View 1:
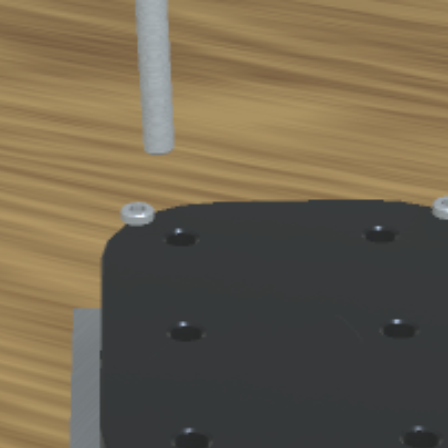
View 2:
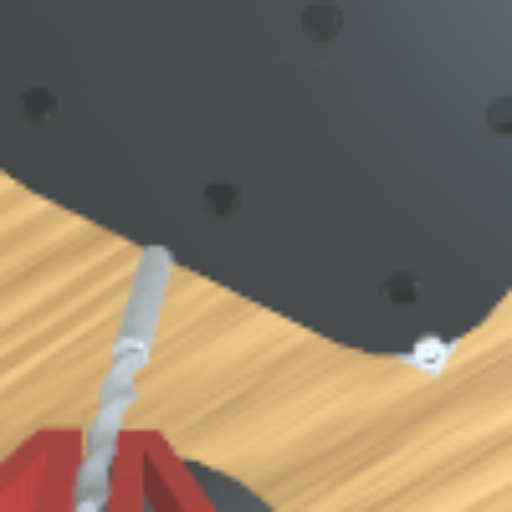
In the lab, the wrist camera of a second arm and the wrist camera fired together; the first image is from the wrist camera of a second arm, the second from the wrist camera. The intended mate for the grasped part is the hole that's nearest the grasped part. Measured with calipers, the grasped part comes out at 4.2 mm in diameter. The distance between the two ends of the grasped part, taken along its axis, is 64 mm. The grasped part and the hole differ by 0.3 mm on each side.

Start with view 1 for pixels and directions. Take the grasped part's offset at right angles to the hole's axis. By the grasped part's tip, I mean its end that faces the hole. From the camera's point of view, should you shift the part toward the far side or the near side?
The near side
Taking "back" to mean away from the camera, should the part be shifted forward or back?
forward
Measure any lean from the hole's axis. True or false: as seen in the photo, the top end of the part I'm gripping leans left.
True
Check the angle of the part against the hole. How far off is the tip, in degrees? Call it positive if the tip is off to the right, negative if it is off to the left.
+5°
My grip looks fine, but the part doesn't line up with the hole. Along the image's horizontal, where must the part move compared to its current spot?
To the right of it.
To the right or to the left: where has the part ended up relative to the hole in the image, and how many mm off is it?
To the left, 4.4 mm
